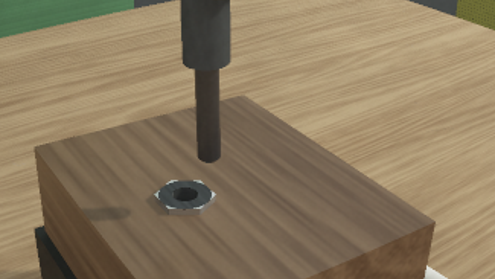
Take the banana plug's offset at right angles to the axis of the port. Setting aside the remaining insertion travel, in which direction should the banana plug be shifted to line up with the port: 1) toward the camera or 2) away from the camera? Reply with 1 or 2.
2

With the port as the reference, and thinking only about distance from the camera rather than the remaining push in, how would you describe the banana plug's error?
Closer to the camera than the target

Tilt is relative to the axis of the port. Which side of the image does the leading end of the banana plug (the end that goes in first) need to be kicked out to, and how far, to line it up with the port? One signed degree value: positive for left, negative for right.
2°

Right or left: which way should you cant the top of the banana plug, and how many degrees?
Right, 2 degrees

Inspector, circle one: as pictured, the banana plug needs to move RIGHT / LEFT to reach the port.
Left
